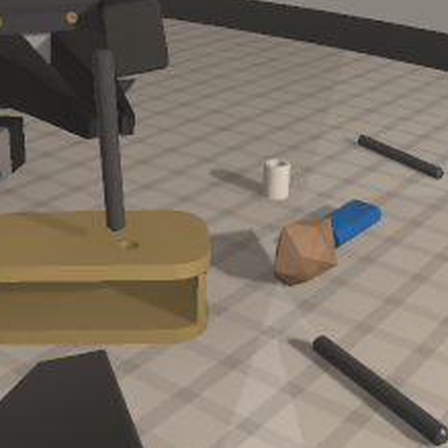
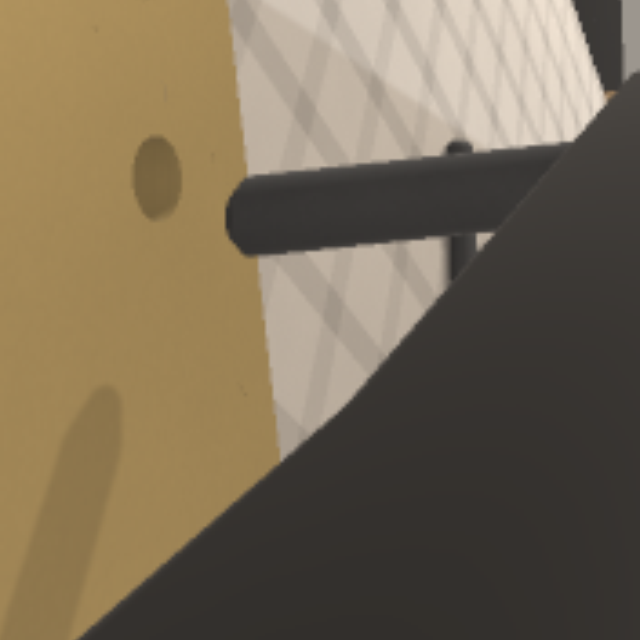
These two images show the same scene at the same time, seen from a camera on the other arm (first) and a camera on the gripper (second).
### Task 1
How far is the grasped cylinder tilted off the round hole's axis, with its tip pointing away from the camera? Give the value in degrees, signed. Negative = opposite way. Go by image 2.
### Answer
-1.4
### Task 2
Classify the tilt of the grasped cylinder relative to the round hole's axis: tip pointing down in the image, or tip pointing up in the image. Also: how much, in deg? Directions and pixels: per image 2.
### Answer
2.7° up
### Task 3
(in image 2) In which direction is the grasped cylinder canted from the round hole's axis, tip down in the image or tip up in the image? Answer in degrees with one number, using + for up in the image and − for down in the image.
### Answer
2.7
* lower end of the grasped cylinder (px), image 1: [116, 228]
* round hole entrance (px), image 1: [128, 245]
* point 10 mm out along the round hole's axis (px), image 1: [128, 219]
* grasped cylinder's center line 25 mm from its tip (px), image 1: [110, 161]
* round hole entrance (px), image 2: [158, 178]
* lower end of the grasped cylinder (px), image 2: [237, 217]
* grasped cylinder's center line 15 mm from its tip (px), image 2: [414, 198]
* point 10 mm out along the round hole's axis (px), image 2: [272, 160]
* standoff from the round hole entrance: 6.6 mm
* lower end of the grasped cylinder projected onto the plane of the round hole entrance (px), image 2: [161, 229]
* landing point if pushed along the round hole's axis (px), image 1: [116, 244]
